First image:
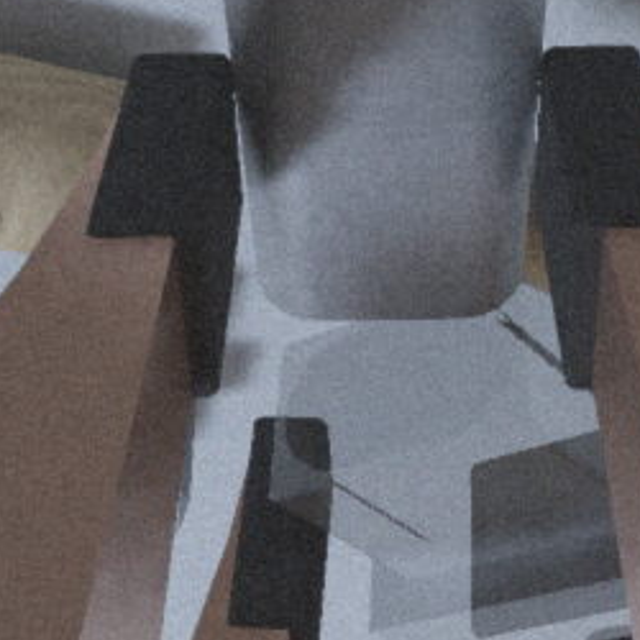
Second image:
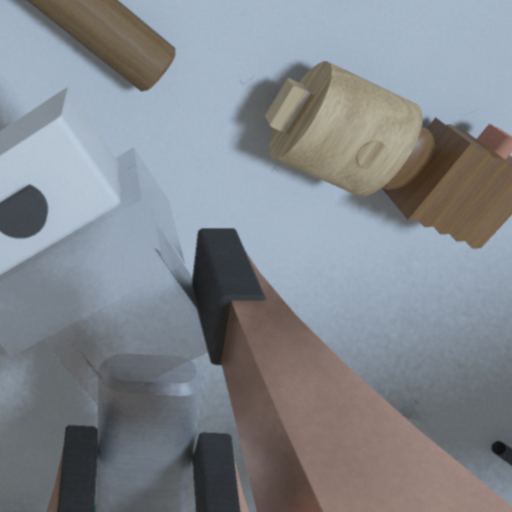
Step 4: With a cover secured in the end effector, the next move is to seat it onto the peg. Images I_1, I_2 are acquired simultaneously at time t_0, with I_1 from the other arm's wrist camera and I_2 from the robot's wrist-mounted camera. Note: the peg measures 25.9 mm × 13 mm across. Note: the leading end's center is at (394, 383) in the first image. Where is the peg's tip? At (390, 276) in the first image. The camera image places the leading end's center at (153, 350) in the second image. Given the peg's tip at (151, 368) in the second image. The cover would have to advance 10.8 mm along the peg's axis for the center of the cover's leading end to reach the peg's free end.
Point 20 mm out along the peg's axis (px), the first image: (392, 387)
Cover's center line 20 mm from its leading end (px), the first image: (498, 458)
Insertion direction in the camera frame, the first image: [-0.01, -0.72, -0.69]
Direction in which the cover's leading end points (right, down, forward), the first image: [-0.57, -0.56, -0.60]
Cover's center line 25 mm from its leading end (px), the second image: (93, 271)
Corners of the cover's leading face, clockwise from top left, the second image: (97, 353), (207, 297), (222, 346), (96, 407)
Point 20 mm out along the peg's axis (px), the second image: (156, 303)
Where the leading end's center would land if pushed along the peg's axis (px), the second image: (151, 384)
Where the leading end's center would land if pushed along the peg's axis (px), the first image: (393, 322)

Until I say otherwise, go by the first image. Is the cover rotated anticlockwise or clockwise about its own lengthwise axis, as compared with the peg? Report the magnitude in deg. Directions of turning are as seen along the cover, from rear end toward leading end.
4° anticlockwise

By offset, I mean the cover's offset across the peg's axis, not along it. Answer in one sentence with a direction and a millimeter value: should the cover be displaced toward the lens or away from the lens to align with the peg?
It should be displaced 5 mm away from the lens.

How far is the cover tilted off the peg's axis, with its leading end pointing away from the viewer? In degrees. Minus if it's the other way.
-3

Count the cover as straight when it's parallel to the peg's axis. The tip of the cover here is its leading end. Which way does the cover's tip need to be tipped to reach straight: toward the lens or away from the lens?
Away from the lens, by 3°.

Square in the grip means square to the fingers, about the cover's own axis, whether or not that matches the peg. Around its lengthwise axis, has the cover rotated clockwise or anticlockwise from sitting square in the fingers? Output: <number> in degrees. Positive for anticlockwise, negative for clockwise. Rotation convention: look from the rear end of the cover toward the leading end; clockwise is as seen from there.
-2

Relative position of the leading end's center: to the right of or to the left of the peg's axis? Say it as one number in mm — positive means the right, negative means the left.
0
